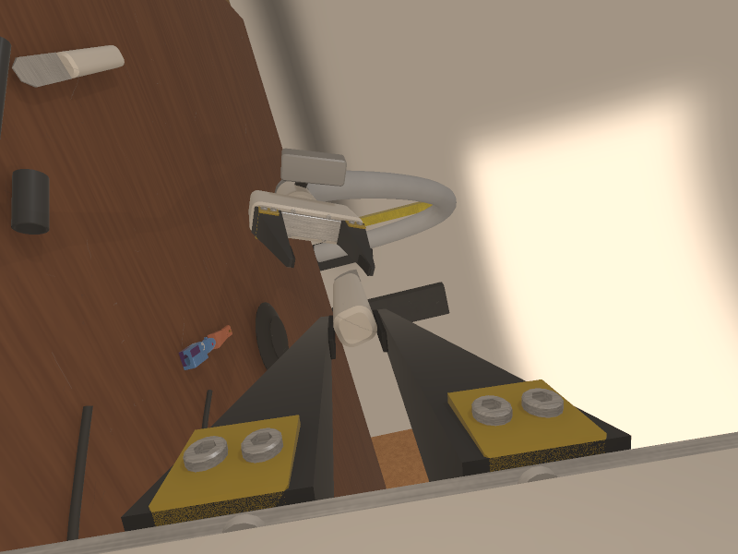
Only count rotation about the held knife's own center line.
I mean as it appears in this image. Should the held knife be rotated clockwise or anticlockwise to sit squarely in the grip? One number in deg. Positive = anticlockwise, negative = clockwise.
-18
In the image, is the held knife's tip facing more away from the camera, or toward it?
away
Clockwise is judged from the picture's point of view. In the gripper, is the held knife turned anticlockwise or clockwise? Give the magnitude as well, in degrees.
anticlockwise, 18°
